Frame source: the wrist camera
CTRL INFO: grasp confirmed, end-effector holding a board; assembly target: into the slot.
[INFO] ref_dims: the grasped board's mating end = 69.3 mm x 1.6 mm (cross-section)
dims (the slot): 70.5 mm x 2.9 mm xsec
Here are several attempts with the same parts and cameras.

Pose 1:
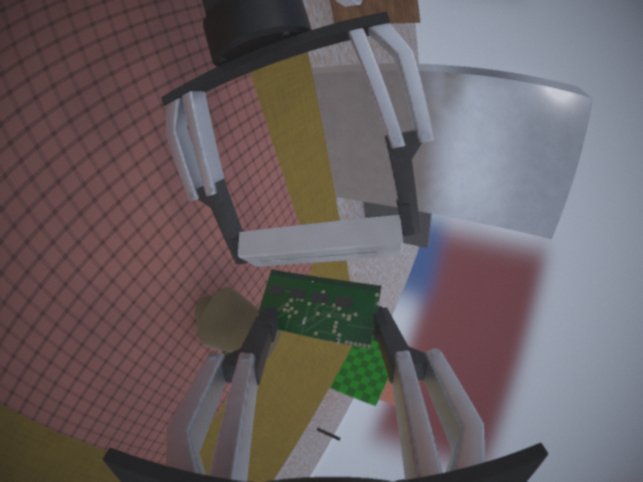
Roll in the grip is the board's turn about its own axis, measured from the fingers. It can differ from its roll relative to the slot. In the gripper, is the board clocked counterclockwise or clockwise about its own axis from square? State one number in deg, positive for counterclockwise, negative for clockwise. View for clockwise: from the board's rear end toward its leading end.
12
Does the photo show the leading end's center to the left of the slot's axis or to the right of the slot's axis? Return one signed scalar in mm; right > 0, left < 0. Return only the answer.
5.0
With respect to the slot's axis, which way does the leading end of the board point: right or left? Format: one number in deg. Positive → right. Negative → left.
14
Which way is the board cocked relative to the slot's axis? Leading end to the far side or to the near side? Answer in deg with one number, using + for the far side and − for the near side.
6
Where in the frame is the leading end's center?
(323, 277)
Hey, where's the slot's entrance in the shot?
(314, 257)

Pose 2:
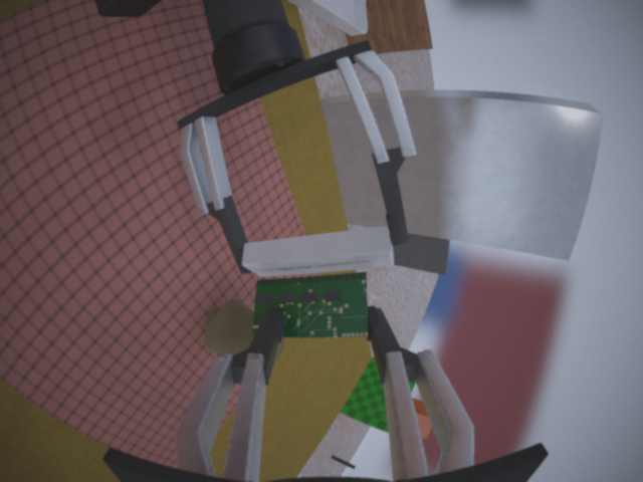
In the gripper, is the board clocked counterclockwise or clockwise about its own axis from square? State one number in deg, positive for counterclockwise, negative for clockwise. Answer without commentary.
17
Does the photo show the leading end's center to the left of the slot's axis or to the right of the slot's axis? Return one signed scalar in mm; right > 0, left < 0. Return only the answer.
-1.9
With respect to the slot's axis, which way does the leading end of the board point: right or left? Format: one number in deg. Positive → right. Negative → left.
0
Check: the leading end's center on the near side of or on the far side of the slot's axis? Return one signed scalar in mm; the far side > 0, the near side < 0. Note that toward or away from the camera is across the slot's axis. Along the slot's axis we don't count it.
-6.8
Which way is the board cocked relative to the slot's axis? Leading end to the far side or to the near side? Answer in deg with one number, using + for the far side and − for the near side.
0
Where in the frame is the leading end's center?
(308, 276)
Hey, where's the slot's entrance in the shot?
(311, 266)

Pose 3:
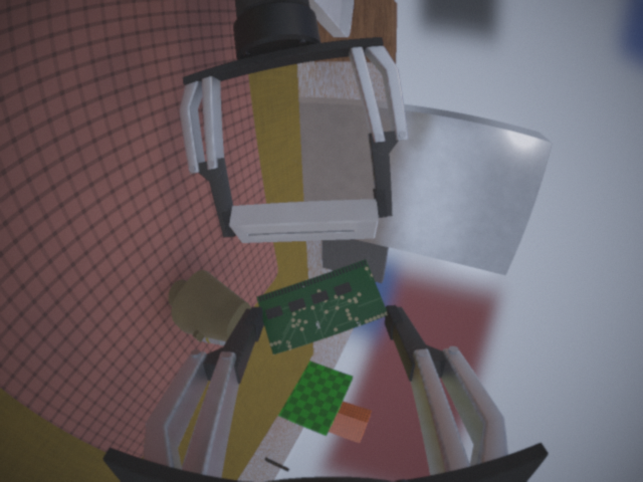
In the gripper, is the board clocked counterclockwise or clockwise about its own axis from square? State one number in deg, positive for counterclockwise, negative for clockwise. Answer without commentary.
4
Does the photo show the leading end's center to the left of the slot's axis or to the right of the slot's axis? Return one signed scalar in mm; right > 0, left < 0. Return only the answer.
8.0
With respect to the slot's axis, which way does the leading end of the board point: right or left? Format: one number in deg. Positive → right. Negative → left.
-18
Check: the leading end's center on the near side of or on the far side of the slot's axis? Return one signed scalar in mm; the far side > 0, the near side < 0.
-4.1
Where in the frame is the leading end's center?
(311, 278)
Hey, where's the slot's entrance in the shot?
(299, 233)

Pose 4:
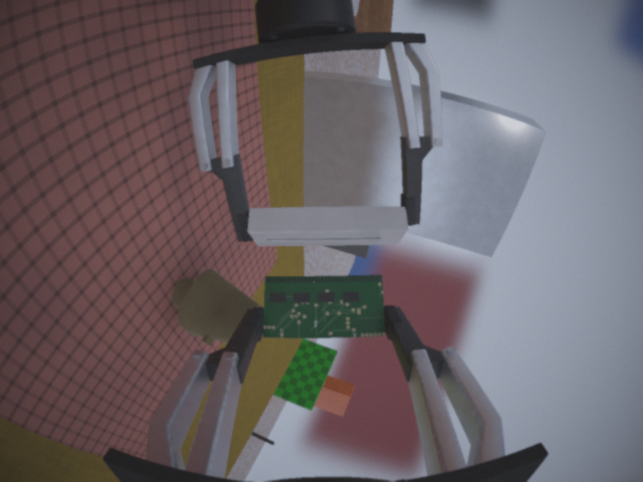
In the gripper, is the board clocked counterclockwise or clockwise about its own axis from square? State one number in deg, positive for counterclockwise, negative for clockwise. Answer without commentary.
0
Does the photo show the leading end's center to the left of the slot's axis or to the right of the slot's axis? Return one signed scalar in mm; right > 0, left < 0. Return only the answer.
0.0
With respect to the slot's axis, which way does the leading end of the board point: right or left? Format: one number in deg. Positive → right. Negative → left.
0
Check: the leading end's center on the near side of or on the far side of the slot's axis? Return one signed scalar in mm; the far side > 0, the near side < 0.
0.0
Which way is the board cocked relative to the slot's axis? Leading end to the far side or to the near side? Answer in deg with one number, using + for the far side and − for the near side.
0
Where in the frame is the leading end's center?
(323, 276)
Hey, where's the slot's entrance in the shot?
(323, 239)

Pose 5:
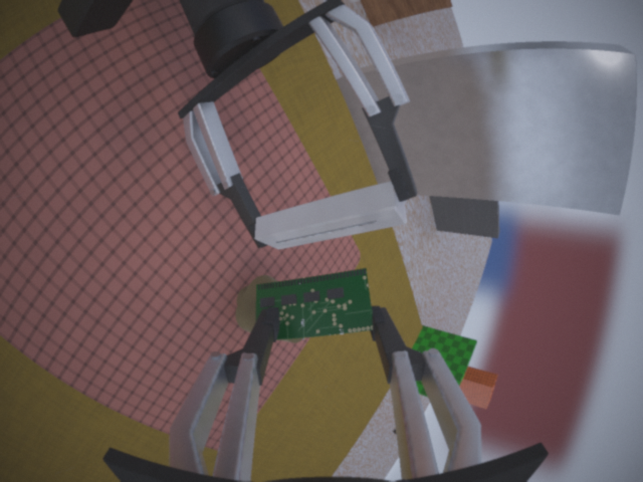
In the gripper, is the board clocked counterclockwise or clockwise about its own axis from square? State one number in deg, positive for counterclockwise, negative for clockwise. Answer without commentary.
14
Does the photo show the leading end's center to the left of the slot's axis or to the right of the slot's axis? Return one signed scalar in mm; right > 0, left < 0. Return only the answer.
-7.9
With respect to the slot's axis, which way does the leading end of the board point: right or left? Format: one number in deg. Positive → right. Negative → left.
-3
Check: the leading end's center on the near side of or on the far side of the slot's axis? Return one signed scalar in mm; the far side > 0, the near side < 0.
4.5
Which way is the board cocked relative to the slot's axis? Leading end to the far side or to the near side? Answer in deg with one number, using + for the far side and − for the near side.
9
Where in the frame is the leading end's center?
(308, 277)
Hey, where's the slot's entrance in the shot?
(321, 233)

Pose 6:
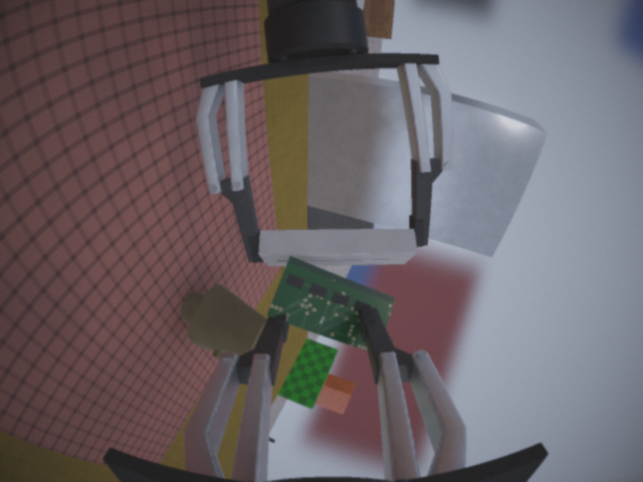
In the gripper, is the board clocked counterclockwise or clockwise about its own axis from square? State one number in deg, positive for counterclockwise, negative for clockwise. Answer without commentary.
-16
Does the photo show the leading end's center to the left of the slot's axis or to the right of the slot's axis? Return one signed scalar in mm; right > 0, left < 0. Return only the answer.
6.8
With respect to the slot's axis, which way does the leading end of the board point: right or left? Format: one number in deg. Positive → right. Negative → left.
20
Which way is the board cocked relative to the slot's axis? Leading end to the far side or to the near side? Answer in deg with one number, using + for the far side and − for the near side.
2
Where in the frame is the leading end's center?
(344, 278)
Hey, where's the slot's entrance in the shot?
(333, 260)

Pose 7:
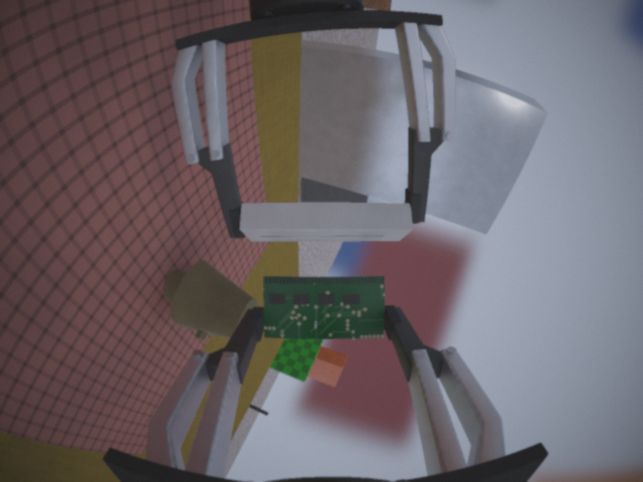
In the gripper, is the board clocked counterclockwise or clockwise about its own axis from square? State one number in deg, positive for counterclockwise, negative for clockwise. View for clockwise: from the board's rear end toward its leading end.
0
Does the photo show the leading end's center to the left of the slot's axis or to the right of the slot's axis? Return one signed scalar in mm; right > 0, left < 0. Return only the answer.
1.6
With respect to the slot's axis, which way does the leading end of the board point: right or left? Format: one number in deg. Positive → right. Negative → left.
0
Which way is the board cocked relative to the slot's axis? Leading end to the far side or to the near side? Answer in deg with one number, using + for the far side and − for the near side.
-9
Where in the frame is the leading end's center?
(324, 276)
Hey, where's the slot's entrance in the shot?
(321, 236)

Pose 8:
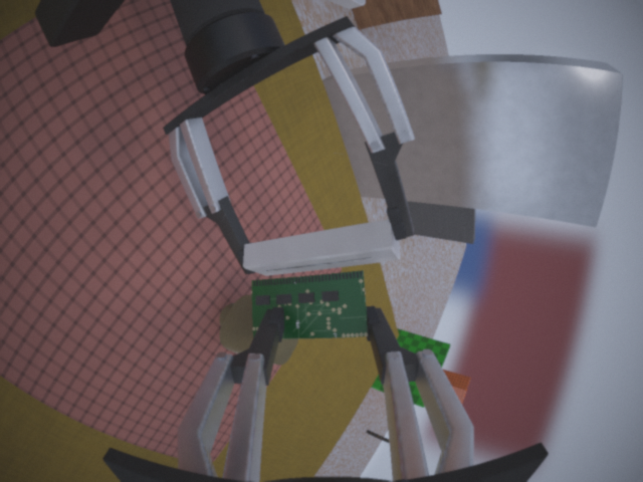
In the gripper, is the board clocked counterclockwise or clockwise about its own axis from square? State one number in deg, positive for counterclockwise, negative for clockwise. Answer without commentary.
16
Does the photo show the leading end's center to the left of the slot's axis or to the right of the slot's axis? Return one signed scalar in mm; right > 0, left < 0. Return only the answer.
-5.6
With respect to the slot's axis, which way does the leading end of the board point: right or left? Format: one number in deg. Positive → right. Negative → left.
-2
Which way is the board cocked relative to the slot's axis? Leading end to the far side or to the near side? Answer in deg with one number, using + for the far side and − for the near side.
-4
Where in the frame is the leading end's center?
(304, 276)
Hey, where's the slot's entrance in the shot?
(313, 265)
